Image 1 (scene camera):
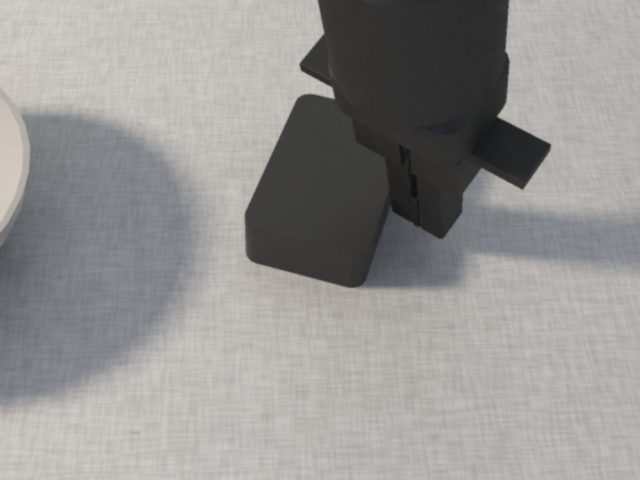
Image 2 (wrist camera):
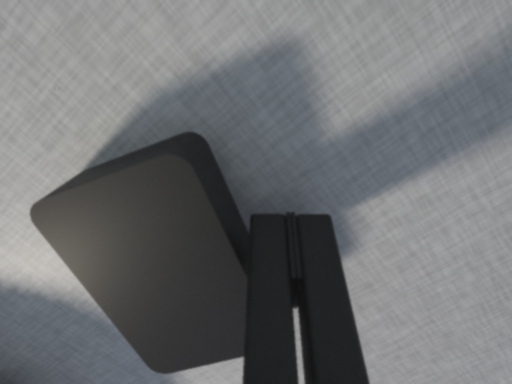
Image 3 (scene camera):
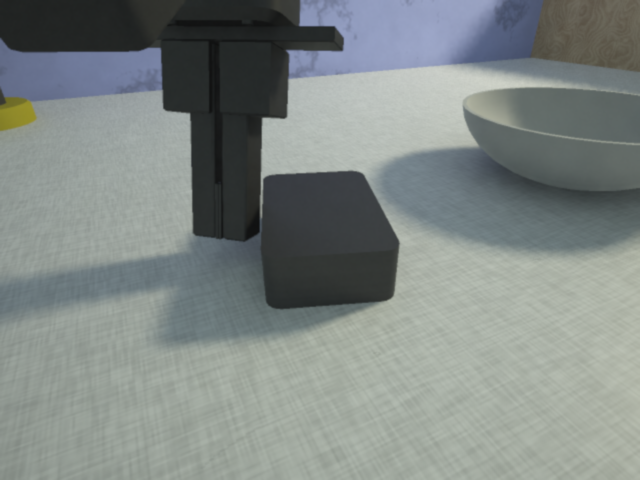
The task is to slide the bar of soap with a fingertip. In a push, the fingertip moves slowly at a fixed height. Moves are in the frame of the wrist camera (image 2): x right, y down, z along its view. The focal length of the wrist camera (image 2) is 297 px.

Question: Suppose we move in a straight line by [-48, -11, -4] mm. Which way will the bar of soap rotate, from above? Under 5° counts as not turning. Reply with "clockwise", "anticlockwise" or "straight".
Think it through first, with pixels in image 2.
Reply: The push goes from [289, 228] to [158, 199].
In image 2, it goes mostly left.
The center of mass is at [176, 262].
The push's line passes above the center of mass.
Pushing left, above the center of mass, turns it counterclockwise.
Answer: anticlockwise
